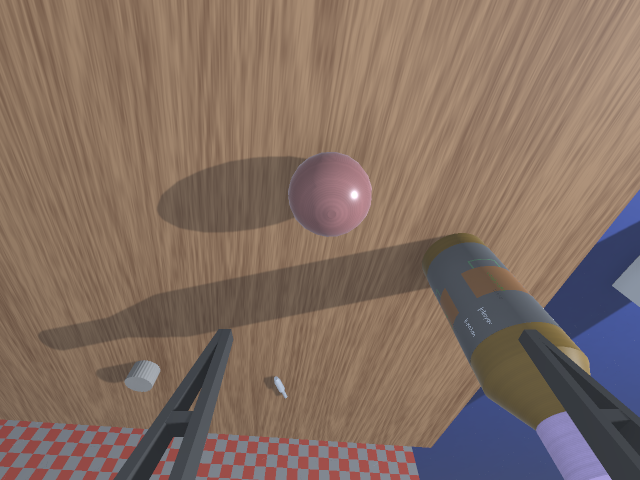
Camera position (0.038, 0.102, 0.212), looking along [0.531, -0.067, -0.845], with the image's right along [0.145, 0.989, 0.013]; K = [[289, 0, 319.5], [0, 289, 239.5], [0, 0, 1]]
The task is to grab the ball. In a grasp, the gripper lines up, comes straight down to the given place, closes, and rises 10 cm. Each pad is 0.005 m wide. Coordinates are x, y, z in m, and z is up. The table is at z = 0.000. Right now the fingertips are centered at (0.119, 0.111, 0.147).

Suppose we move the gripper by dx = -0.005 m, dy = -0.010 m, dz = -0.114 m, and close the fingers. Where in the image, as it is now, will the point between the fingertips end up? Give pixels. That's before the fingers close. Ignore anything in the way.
(331, 191)

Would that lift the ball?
Yes.

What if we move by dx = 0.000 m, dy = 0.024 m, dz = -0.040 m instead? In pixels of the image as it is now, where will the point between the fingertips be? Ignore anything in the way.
(416, 256)

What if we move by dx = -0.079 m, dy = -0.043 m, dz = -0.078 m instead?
(237, 76)

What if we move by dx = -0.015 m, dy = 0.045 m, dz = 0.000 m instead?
(526, 285)

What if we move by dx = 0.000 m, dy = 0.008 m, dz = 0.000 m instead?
(402, 331)
